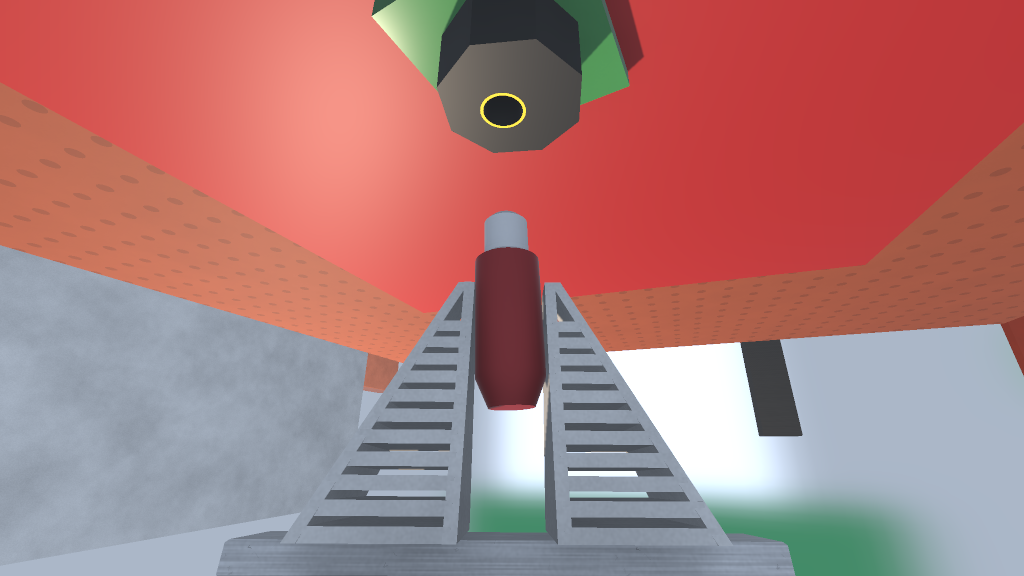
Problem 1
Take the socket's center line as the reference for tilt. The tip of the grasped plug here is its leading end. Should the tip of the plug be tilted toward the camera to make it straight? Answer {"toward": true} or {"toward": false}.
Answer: {"toward": true}

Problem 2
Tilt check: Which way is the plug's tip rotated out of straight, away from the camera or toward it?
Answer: The tip is rotated 2° away from the camera.

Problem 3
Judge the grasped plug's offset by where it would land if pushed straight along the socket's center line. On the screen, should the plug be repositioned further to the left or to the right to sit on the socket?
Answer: It should be repositioned further to the left.

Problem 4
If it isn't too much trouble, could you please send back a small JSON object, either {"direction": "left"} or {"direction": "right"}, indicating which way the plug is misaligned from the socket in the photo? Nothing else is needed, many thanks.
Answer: {"direction": "right"}

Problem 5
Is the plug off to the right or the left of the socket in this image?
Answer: The right

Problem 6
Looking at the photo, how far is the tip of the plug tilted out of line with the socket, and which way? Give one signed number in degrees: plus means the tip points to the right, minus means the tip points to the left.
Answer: -2°

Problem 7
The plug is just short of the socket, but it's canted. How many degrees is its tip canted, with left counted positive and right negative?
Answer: +2°

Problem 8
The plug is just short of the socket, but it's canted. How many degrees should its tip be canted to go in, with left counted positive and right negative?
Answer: -2°
